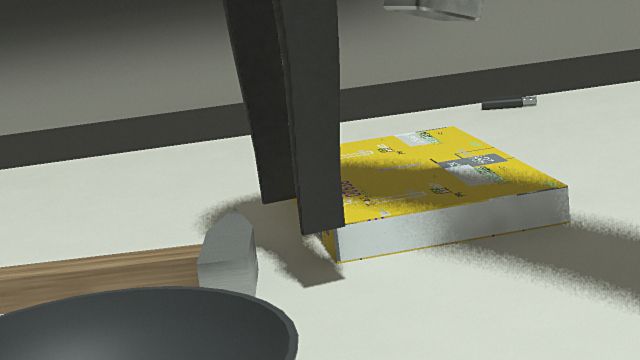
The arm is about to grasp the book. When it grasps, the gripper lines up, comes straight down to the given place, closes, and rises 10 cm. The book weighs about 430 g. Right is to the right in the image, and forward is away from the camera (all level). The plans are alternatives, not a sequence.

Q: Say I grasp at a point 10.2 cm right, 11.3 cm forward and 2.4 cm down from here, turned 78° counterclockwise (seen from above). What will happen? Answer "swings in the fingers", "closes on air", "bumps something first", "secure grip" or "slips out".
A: bumps something first

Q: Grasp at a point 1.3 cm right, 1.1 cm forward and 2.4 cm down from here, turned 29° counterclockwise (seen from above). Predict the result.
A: It slips out as the fingers close.
